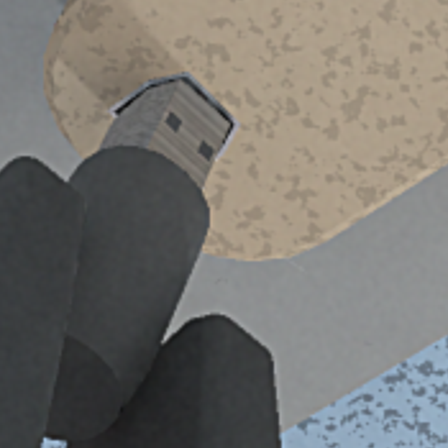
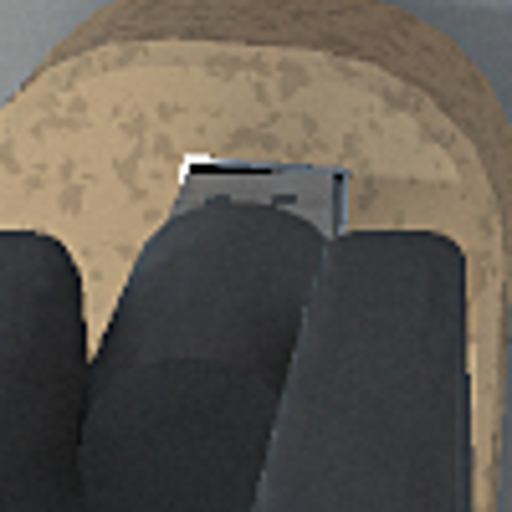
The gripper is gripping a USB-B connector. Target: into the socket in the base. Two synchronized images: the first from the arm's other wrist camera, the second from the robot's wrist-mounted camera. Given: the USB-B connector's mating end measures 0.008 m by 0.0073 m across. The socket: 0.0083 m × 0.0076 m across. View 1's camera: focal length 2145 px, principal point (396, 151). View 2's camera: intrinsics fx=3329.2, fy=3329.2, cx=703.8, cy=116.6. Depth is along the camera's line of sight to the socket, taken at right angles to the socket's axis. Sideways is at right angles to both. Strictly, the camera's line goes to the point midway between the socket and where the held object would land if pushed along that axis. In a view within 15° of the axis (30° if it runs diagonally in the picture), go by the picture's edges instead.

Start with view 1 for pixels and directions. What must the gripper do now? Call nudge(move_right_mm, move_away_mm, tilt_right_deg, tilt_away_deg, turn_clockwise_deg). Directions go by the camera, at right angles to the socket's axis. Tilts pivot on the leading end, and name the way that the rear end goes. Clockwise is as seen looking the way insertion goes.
nudge(0.0, 0.0, 2, 1, 5)
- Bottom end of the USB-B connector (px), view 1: (178, 124)
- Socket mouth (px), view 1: (179, 122)
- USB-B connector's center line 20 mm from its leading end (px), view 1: (112, 262)
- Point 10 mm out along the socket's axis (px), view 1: (151, 191)
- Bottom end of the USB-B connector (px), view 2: (262, 235)
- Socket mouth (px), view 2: (263, 235)
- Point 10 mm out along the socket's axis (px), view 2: (238, 289)
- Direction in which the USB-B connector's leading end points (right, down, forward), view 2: [-0.04, -0.25, 0.97]
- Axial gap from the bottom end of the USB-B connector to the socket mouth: 0.3 mm
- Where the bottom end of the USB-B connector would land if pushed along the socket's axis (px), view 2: (263, 234)
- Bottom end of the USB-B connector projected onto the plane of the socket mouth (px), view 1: (179, 122)
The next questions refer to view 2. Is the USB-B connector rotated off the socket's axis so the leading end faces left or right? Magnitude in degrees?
2.0° left
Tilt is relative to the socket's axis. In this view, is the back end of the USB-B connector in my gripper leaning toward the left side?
No
